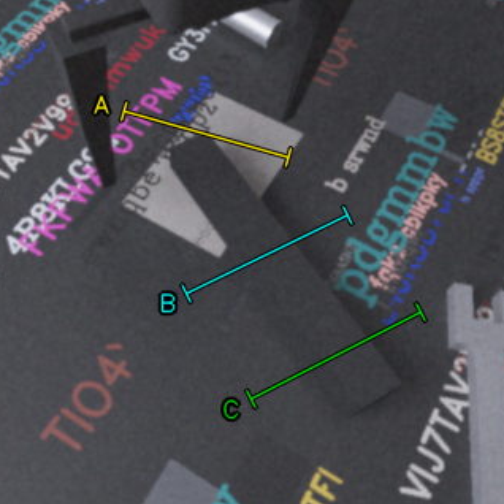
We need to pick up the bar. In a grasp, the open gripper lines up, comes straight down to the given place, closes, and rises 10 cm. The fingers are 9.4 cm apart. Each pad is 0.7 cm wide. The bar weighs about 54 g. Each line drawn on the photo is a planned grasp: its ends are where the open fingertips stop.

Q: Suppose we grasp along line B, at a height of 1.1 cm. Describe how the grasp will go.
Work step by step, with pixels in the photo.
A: Open fingertips: (186, 293) and (347, 215)
Way in: clear.
The fingers overlap it by 0.5 cm from their tips.
Width at the pads: 2.2 cm
Once gripped, the pads press on it head-on.
Weight: about 54 g
Center of mass: (271, 261), 0.3 cm horizontally from the middle of where it's gripped
The pads can hold that.
Answer: It's held firmly, and lifts cleanly.
